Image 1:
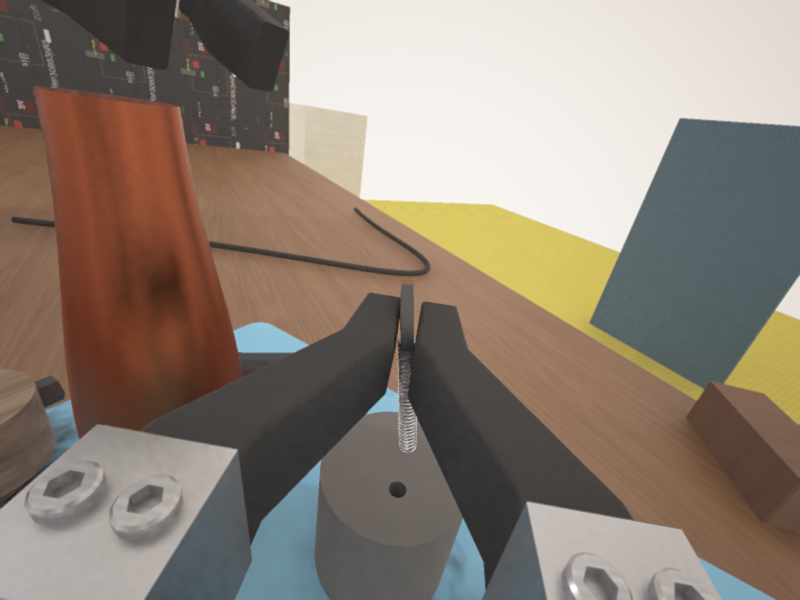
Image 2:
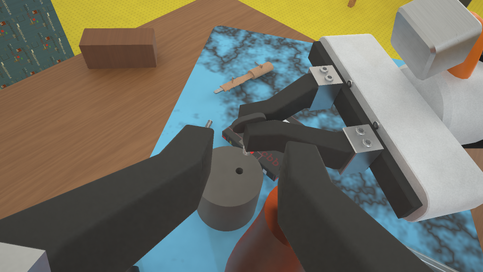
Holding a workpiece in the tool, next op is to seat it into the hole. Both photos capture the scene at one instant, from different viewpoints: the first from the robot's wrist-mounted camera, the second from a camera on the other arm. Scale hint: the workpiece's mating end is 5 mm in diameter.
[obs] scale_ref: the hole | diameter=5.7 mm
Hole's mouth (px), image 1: (397, 489)
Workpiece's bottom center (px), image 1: (407, 447)
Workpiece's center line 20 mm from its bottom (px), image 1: (407, 385)
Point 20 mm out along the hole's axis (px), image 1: (407, 444)
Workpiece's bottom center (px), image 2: (246, 152)
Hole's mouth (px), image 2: (239, 170)
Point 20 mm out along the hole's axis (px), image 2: (241, 155)
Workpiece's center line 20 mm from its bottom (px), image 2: (247, 139)
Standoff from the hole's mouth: 22.6 mm
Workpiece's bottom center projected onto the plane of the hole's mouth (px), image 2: (243, 170)
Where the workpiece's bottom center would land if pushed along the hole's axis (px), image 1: (396, 498)

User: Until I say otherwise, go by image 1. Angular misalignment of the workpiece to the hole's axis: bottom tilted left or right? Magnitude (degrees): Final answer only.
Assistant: 10 degrees right

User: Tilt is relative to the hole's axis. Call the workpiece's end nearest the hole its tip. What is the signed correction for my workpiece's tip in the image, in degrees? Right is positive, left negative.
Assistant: -10°

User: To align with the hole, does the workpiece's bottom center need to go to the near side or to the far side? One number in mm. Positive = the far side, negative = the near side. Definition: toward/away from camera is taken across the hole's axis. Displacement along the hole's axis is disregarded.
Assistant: +3.1

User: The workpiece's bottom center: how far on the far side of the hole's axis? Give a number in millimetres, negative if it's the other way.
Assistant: -3.1

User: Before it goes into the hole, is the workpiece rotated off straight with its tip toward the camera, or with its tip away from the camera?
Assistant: It's rotated with its tip toward the camera.
